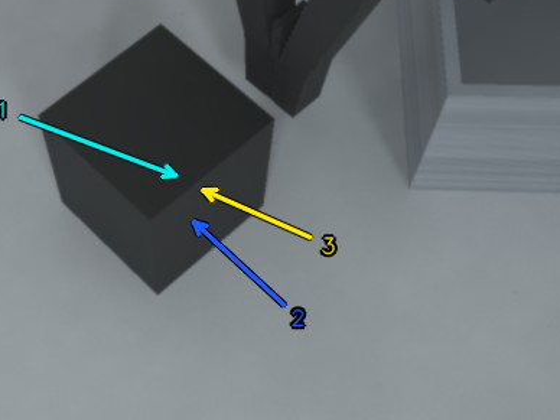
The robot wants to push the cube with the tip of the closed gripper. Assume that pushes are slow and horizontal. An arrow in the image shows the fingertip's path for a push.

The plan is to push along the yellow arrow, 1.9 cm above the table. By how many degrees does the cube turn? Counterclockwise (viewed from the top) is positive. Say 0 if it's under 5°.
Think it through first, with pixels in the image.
The push goes from (310, 237) to (203, 190).
In the image, it goes mostly left.
The center of mass is at (159, 164). Projected to the push's height, it's at (159, 171).
The push's line passes through the center of mass.
Pushing left, through the center of mass, slides it with almost no turn.
Answer: 0
